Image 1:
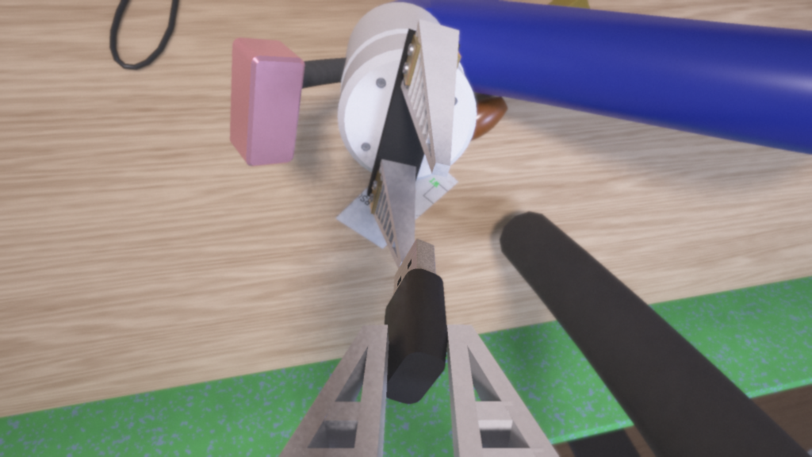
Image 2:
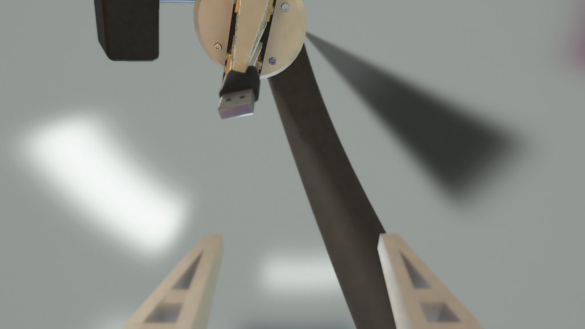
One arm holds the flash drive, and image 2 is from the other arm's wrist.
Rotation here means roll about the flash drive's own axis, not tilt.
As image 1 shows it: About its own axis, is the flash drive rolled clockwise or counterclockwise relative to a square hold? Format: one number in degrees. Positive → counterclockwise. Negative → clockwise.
-26.5
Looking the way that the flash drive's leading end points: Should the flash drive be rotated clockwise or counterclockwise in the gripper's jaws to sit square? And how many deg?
counterclockwise, 26.5 degrees
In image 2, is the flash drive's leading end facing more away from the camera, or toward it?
toward
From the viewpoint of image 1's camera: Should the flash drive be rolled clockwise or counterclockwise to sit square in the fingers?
counterclockwise
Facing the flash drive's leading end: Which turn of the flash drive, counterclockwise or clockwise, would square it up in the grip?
clockwise
